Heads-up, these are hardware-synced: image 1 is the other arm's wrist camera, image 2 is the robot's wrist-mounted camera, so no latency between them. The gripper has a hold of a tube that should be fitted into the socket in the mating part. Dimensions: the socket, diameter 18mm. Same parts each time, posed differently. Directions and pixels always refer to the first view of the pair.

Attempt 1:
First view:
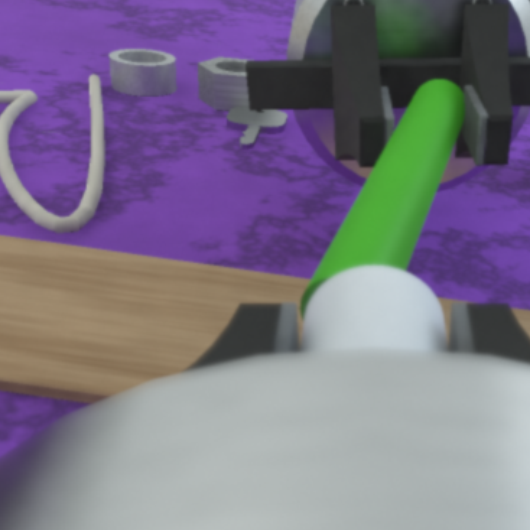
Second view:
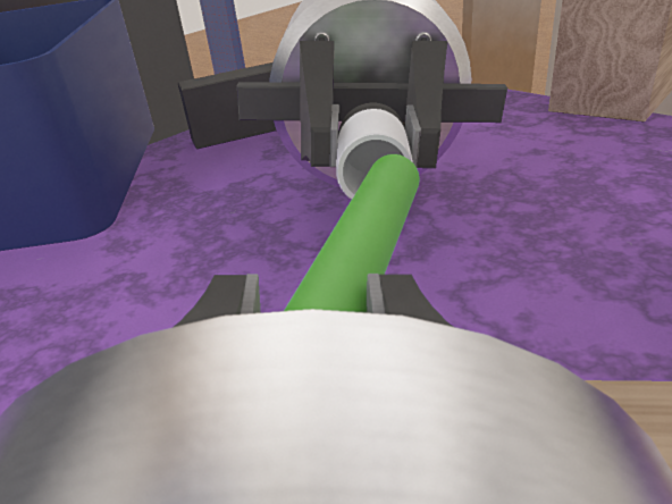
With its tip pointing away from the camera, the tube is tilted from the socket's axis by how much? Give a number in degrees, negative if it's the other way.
2.8
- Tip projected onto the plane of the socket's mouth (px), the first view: (340, 329)

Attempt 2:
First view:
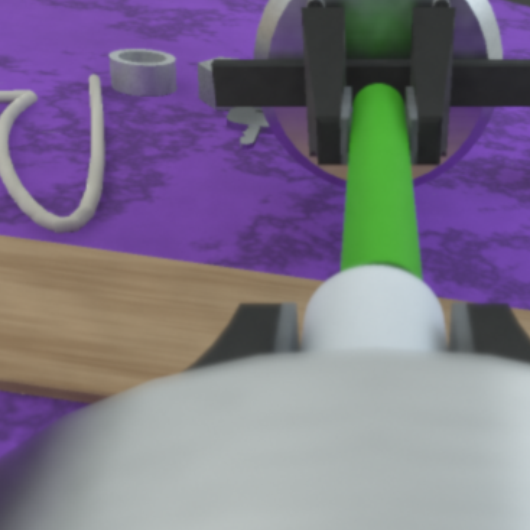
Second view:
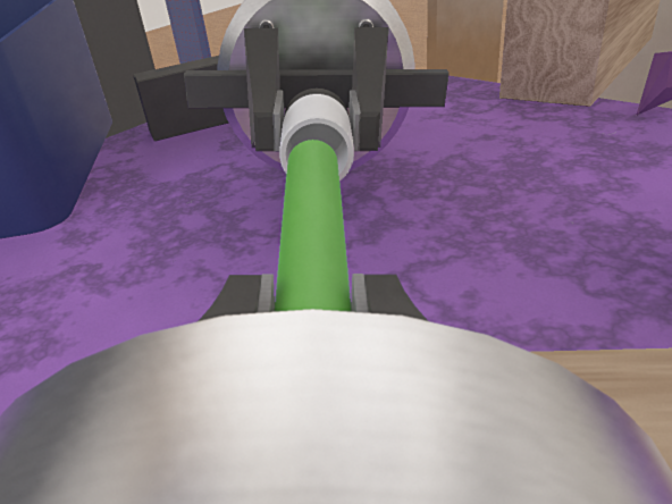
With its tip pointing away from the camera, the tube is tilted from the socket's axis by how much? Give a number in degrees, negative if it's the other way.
0.0
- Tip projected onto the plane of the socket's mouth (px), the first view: (381, 325)

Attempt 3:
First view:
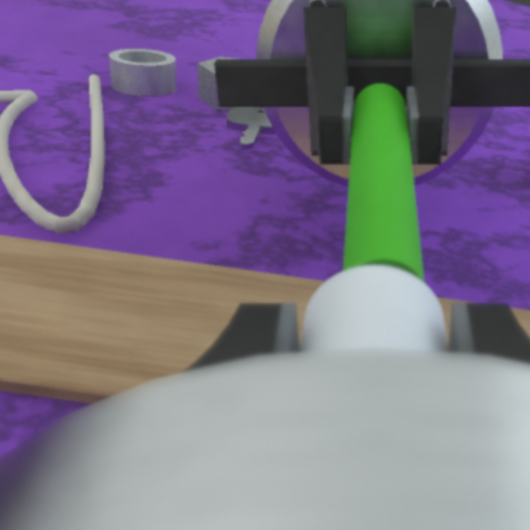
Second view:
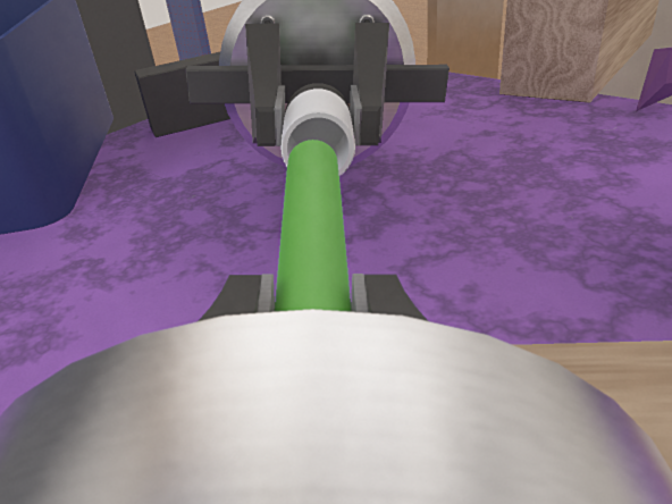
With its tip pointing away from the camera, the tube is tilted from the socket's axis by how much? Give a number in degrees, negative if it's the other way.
0.2
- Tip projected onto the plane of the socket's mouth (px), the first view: (384, 330)

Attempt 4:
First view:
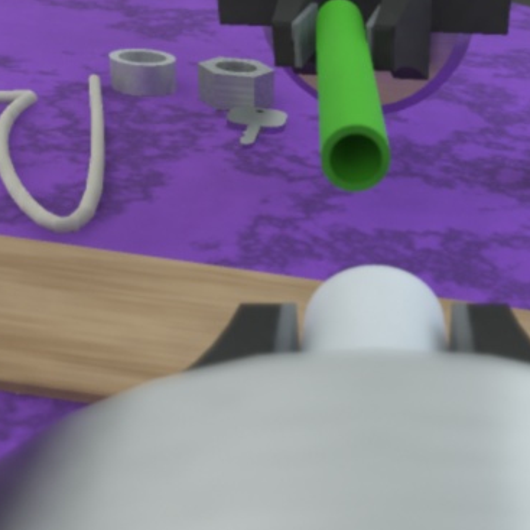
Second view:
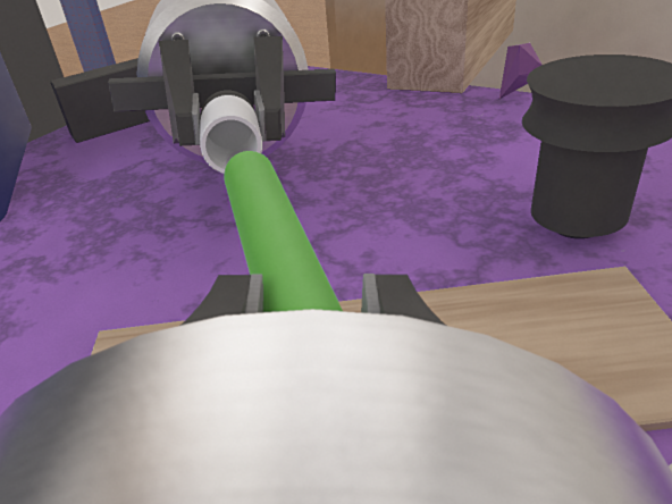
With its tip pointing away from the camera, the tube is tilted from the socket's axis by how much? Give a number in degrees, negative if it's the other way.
2.6
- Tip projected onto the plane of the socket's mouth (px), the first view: (349, 278)
